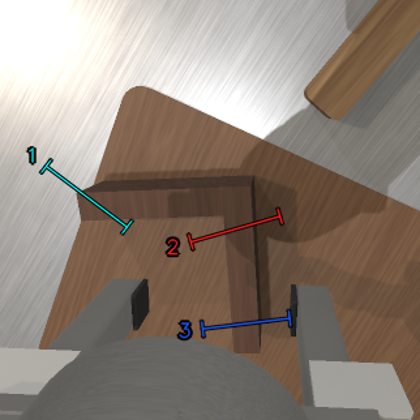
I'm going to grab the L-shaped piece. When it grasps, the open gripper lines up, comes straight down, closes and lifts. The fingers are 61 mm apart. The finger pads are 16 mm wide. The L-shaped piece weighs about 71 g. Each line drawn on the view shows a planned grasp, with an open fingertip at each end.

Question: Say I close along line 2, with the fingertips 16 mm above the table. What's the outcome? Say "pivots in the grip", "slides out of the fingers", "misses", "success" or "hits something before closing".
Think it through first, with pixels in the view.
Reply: Open fingertips: (190, 241) and (279, 216)
Way in: clear.
The fingers overlap it by 19 mm from their tips.
Width at the pads: 20 mm
Once gripped, the pads press on it head-on.
Weight: about 71 g
Center of mass: (208, 235), 23 mm horizontally from the middle of where it's gripped
The pads can hold that.
Answer: success
